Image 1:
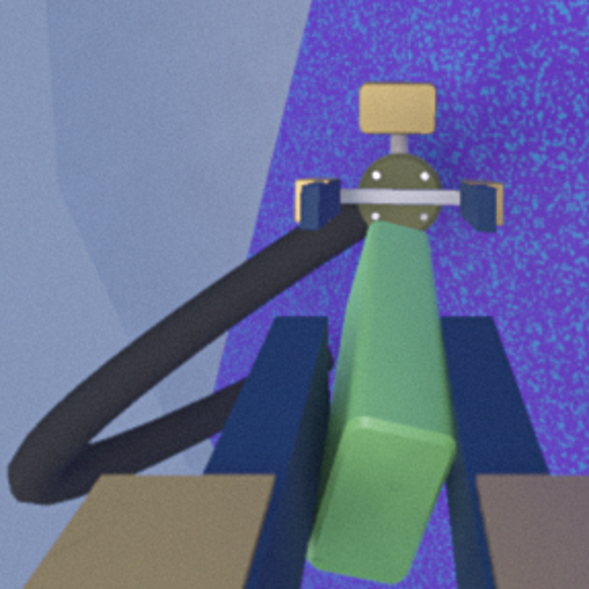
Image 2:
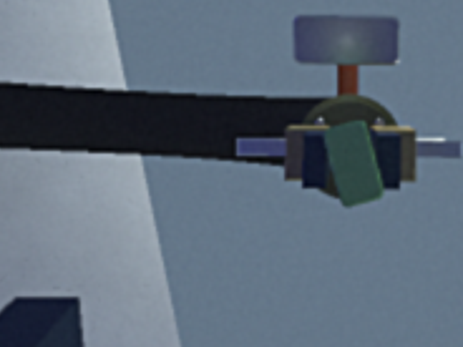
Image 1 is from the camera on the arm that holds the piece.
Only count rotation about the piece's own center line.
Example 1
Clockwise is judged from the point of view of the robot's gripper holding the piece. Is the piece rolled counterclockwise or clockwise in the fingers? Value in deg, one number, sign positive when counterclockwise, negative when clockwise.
-16

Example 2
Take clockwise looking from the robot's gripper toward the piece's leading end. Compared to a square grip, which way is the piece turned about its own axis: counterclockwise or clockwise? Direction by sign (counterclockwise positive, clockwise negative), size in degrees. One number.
-16

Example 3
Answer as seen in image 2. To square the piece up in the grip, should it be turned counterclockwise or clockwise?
Clockwise
